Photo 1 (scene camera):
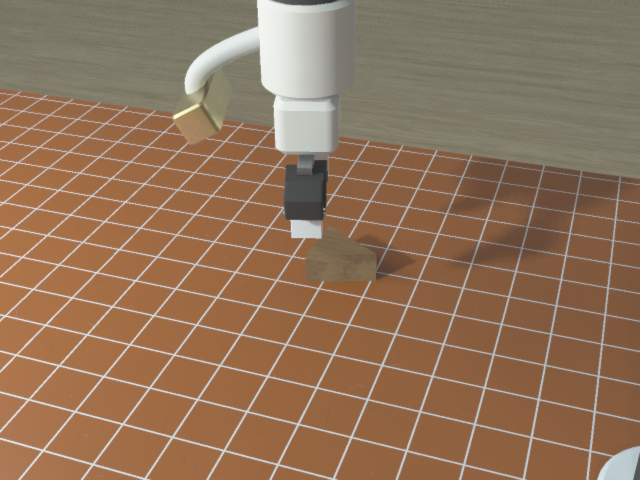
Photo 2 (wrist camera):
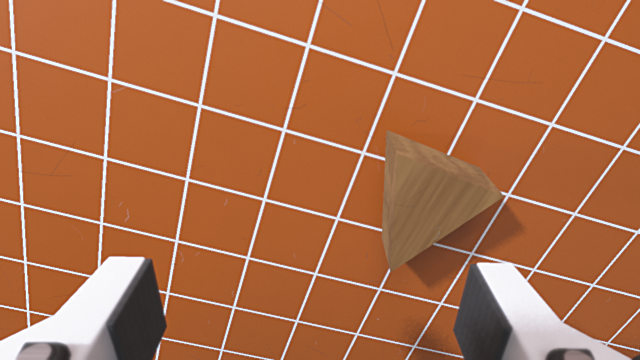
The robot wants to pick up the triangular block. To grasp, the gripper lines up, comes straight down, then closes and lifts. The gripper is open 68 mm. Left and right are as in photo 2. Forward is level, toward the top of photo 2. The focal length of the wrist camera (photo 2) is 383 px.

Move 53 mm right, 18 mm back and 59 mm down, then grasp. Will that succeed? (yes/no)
no

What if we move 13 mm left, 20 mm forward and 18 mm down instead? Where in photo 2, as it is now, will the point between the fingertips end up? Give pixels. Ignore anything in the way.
(259, 179)
